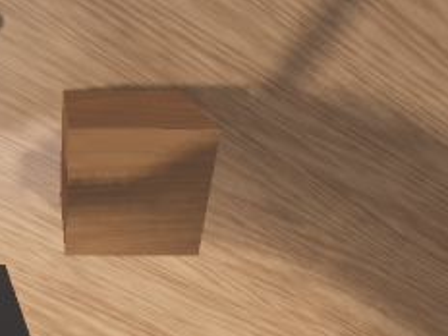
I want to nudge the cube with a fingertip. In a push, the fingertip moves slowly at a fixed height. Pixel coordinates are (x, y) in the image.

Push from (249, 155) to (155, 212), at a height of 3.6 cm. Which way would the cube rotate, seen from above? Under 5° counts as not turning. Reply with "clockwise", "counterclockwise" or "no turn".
clockwise
